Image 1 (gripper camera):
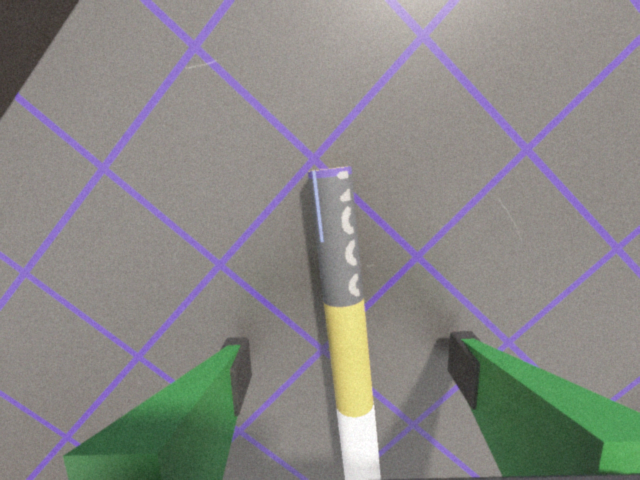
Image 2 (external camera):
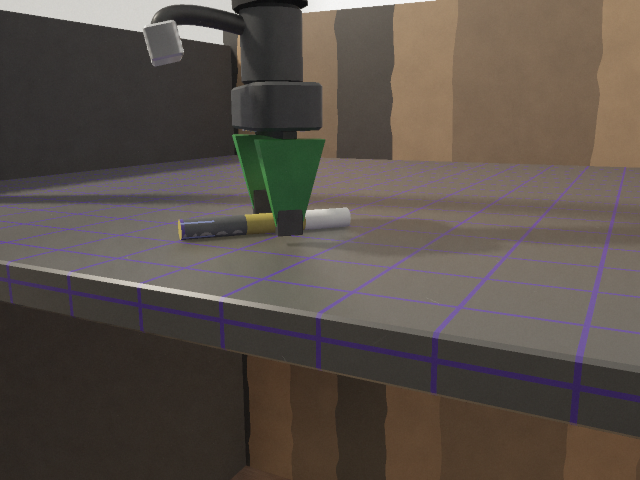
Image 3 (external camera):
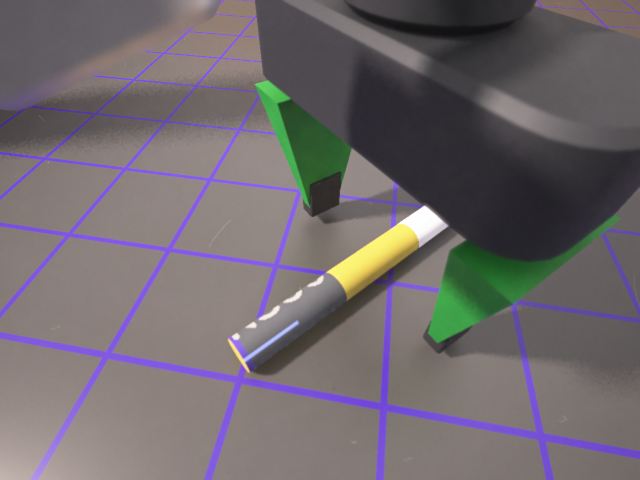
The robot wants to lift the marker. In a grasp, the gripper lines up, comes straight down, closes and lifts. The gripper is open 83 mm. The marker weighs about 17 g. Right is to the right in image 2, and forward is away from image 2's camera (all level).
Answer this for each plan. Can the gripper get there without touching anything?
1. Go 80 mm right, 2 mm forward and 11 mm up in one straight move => Yes.
